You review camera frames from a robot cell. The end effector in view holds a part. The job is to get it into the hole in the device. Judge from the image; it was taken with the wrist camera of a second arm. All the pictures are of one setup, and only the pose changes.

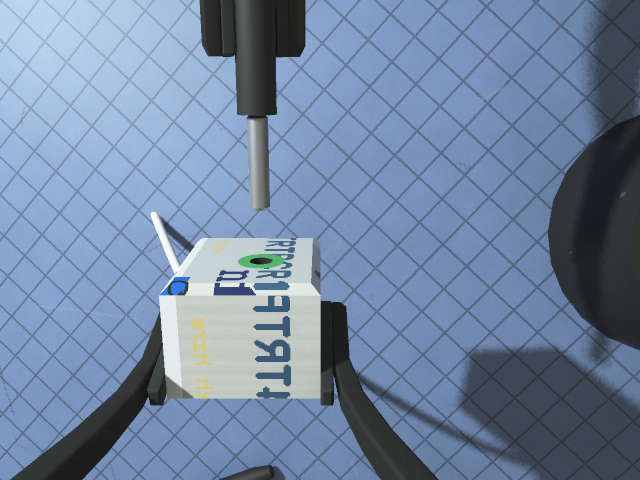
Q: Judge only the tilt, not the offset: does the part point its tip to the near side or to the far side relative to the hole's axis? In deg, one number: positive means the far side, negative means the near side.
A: 0

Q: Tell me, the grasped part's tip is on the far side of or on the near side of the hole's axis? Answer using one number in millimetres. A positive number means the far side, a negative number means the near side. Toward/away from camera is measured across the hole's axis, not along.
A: 0

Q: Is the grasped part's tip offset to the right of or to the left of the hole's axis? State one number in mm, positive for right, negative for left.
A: 0
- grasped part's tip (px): (259, 209)
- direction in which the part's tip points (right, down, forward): [0.00, 0.96, 0.27]

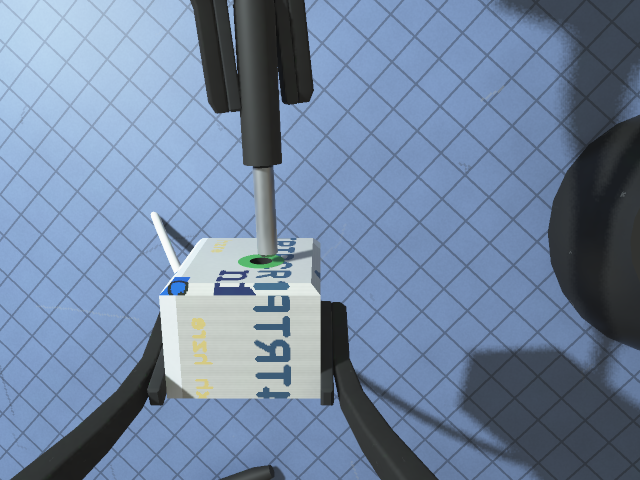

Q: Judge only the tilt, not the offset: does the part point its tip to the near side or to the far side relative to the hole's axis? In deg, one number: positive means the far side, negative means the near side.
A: -1

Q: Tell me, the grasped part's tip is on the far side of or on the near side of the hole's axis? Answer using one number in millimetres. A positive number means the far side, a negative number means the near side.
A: -1

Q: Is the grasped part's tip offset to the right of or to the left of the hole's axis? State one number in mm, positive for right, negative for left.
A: 1
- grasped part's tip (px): (267, 255)
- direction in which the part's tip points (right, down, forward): [0.03, 0.97, 0.26]

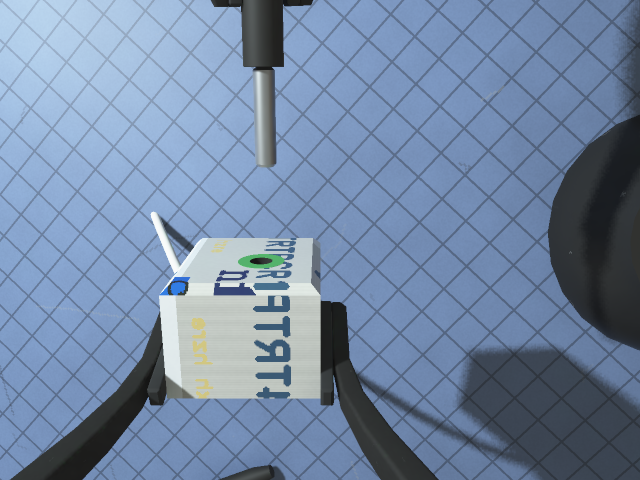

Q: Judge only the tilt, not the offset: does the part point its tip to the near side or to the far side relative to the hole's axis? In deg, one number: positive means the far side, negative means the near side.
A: 0

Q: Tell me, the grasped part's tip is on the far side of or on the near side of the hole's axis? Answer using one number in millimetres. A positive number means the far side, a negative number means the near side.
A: -1

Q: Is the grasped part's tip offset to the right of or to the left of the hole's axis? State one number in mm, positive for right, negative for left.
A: 1
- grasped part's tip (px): (266, 166)
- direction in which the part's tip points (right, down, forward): [0.00, 0.96, 0.27]

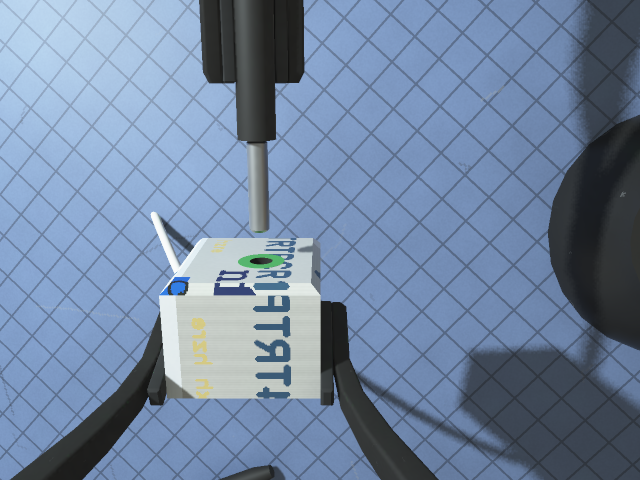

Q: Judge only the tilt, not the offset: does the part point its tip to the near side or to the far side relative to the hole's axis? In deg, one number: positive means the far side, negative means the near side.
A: 0

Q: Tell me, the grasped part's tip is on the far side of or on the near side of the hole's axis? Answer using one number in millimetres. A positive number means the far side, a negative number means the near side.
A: 1

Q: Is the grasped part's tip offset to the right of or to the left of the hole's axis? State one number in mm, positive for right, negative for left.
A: 0
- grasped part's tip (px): (259, 231)
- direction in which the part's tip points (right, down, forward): [0.00, 0.96, 0.27]

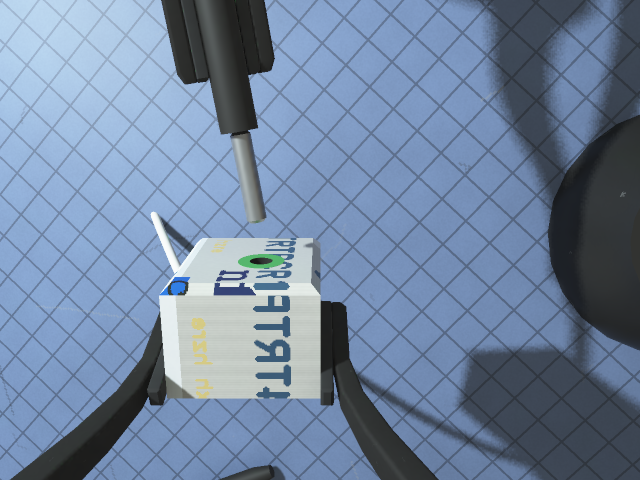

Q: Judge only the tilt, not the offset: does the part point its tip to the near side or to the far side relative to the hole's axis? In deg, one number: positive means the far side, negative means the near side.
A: -4

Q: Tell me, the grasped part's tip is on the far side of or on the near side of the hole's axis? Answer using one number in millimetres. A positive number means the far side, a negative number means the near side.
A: 3

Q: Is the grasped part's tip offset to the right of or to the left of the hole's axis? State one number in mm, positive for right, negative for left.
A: -1
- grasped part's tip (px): (257, 221)
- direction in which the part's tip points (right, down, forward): [0.17, 0.96, 0.22]

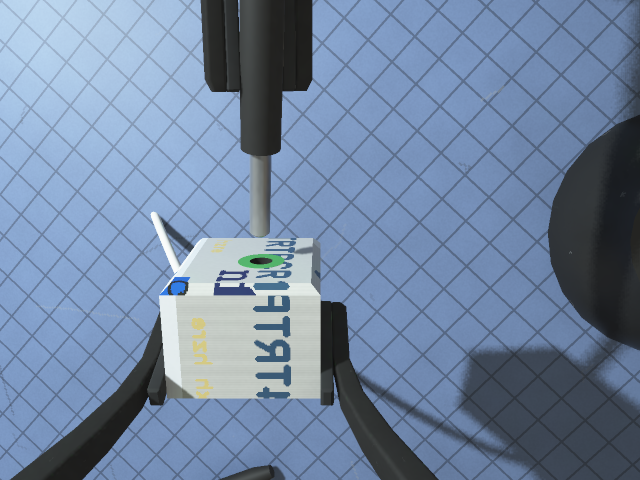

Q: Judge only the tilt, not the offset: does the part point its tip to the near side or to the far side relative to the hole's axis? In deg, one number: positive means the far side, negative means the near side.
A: 15

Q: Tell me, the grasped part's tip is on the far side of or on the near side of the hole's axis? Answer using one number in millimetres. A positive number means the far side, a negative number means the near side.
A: 1

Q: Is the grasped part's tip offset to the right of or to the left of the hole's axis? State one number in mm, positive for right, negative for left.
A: 0
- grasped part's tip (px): (259, 233)
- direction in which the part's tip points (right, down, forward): [-0.06, 0.86, 0.51]

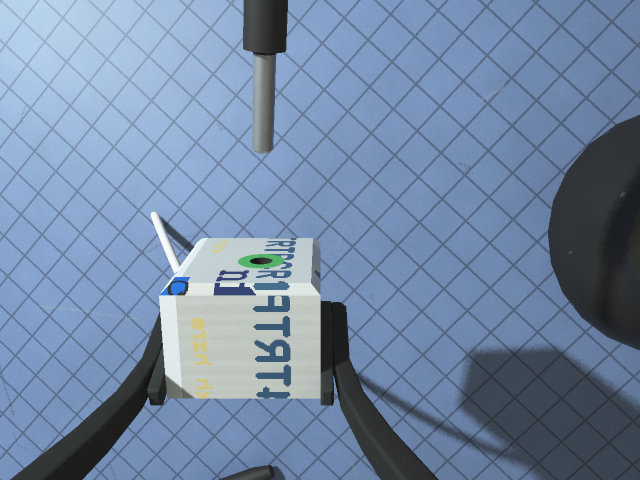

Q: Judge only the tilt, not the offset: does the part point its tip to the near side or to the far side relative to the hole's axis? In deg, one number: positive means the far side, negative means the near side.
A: 11

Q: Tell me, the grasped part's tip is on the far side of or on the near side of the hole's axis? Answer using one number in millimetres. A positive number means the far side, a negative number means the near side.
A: -3

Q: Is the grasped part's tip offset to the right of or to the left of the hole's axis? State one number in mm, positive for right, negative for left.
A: 1
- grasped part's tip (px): (262, 151)
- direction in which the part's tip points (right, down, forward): [-0.07, 0.89, 0.44]

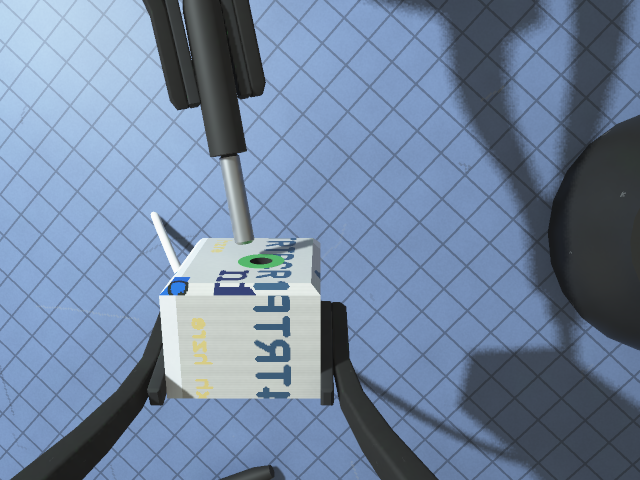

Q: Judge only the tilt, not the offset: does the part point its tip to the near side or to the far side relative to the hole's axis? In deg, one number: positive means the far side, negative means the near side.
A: -10

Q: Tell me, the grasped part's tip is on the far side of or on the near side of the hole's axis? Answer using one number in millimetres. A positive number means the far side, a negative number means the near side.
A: 3

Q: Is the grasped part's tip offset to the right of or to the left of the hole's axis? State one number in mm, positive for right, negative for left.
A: -3
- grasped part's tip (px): (245, 243)
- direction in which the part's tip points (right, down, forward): [0.16, 0.98, 0.12]
